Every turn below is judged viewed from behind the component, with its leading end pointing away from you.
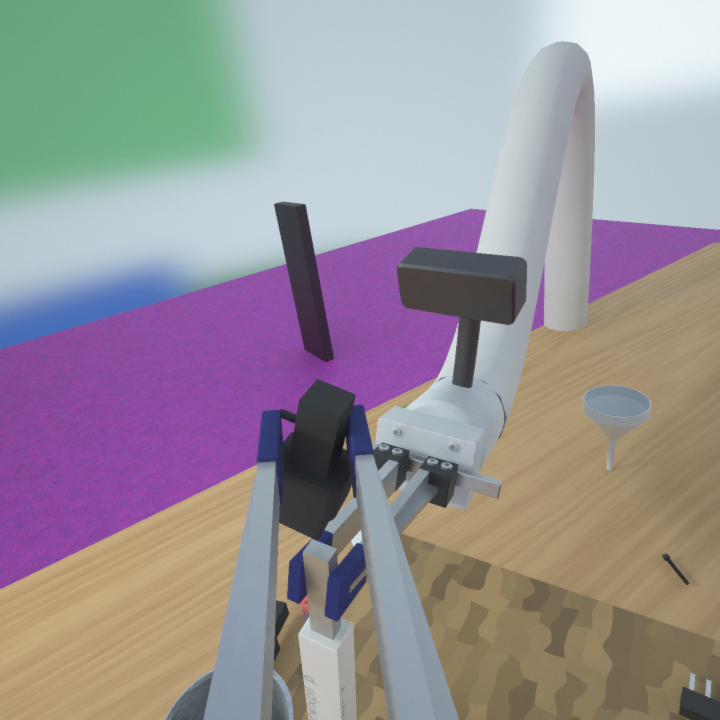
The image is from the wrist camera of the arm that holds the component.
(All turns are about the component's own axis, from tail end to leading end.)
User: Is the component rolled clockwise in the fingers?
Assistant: Yes
